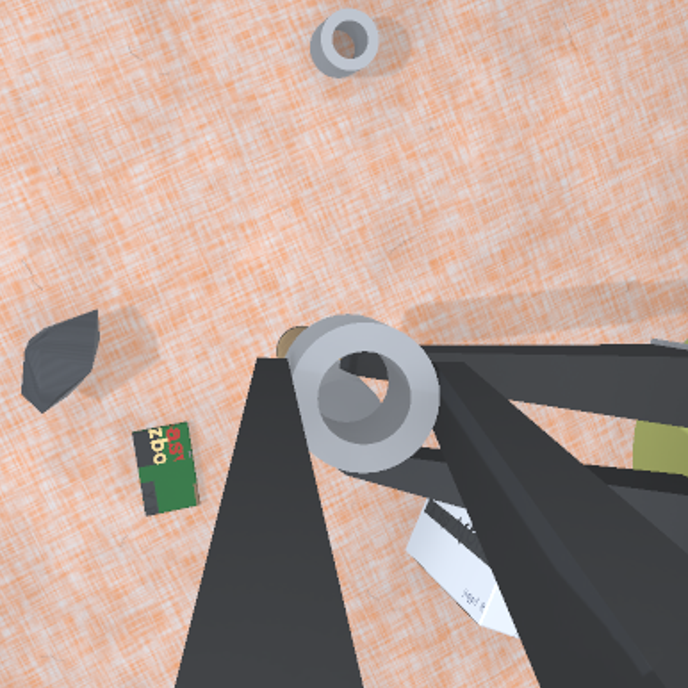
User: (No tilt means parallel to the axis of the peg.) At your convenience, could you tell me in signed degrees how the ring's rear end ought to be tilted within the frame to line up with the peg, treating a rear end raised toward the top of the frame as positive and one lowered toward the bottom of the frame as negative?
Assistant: +2°
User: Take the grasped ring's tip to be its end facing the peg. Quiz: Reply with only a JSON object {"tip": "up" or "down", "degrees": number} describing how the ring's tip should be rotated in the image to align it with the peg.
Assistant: {"tip": "down", "degrees": 2}
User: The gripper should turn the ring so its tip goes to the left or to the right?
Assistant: So the tip goes to the right.
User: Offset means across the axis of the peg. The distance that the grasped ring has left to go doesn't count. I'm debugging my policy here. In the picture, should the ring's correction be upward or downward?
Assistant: Downward
